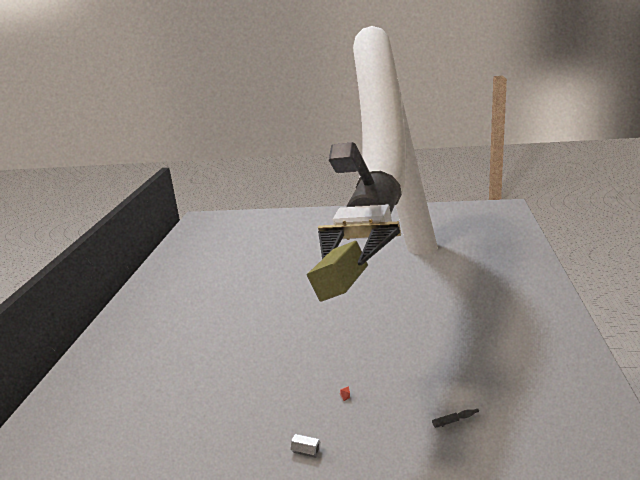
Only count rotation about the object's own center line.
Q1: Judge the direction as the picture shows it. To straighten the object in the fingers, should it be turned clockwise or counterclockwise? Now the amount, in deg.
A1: Clockwise, 19 degrees

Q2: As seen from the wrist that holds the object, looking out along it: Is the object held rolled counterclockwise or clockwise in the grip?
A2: Clockwise

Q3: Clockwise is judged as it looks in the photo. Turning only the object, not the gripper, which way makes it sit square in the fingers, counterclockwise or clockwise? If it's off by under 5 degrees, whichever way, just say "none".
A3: Clockwise
